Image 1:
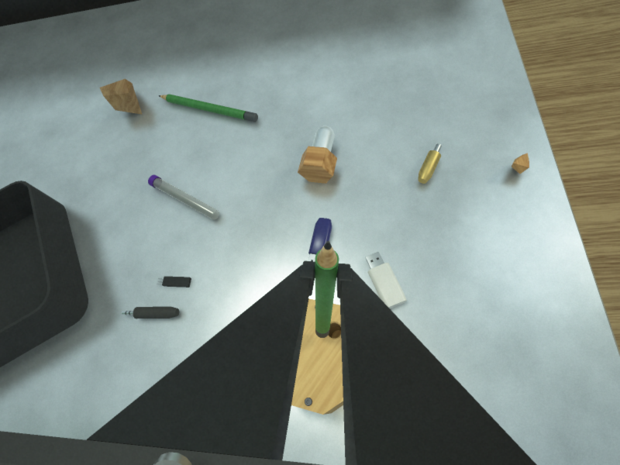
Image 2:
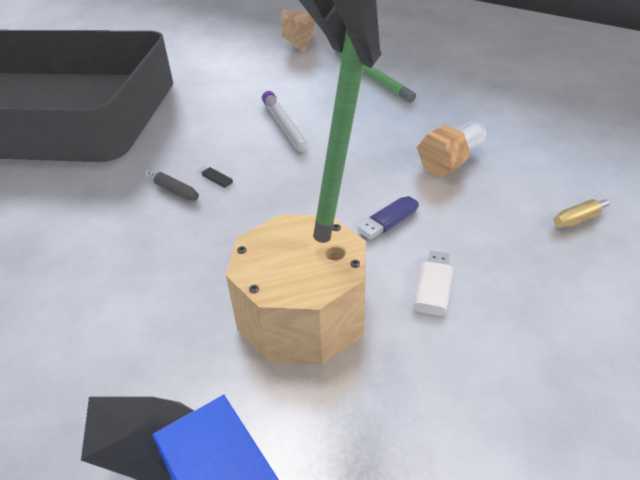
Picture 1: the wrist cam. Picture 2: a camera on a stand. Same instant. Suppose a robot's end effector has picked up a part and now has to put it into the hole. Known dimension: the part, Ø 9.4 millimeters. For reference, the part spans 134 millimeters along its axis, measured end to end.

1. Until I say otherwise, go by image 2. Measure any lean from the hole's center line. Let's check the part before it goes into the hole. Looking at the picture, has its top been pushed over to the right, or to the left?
Right
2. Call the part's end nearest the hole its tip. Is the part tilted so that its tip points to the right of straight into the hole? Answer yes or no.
no
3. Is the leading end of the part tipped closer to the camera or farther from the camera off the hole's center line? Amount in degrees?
Farther, 3°
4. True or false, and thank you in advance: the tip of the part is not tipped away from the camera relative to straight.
False
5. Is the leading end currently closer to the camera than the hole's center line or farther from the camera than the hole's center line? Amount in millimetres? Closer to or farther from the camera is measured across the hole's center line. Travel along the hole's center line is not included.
Farther, 2.8 mm
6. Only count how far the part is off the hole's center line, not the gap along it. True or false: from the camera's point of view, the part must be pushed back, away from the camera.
False
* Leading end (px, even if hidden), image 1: (322, 331)
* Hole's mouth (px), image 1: (334, 330)
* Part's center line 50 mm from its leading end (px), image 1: (323, 309)
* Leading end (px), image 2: (321, 237)
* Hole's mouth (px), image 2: (335, 252)
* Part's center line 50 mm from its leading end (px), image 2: (335, 160)
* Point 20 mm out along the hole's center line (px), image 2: (334, 223)
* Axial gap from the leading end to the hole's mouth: 8.1 mm
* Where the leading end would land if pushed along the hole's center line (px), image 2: (322, 249)
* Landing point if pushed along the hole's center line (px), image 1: (324, 333)
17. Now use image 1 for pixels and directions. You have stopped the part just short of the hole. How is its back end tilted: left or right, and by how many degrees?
Right, 9°
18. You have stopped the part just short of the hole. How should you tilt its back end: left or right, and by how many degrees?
Left, 9°
